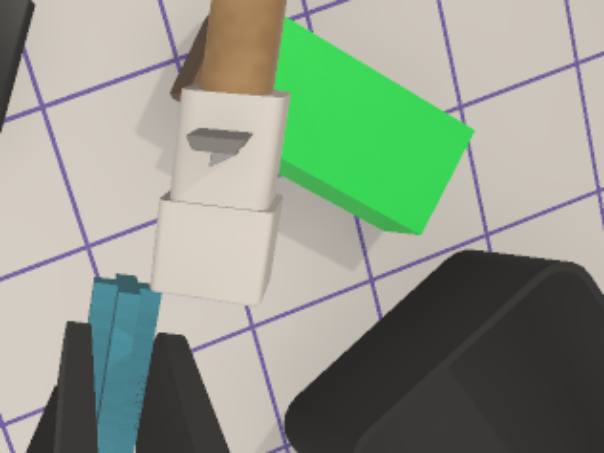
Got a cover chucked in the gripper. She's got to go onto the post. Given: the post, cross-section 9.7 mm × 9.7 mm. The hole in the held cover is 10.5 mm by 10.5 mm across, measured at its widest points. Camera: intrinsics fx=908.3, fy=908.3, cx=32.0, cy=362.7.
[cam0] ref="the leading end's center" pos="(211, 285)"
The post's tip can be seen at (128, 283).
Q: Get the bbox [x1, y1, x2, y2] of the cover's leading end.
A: [148, 266, 270, 308]
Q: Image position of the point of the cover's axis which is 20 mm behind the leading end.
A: (231, 137)
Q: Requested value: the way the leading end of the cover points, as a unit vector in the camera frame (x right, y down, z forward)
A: [-0.06, 0.93, 0.36]
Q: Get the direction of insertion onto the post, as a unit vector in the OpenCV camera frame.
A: [-0.12, 0.92, 0.36]
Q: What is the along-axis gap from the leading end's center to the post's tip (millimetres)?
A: 2
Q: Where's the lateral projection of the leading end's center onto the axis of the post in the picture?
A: (130, 267)
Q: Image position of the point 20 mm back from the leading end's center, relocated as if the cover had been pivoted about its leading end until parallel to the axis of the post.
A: (240, 138)
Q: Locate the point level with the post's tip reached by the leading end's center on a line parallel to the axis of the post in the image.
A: (208, 302)
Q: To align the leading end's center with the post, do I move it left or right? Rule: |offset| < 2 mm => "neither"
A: left
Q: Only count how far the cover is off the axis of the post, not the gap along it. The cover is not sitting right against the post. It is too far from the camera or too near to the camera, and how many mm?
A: Too near to the camera, by 3 mm.
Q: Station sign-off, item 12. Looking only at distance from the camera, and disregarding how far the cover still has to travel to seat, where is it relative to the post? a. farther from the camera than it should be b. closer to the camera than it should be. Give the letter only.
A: b
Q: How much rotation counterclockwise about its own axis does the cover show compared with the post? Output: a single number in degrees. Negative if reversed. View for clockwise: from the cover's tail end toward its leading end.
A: -17
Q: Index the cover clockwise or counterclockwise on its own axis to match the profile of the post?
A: counterclockwise
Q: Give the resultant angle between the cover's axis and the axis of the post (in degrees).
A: 3
